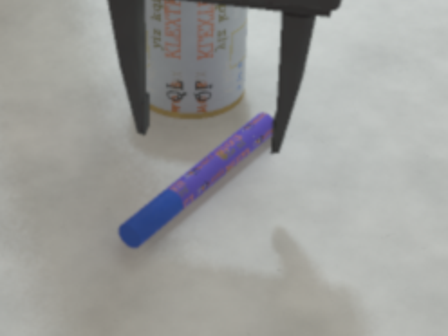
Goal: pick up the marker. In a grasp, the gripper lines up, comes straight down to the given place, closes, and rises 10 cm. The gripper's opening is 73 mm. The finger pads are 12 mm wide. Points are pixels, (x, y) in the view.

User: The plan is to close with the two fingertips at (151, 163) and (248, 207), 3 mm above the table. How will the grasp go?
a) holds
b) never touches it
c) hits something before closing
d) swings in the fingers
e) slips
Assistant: a
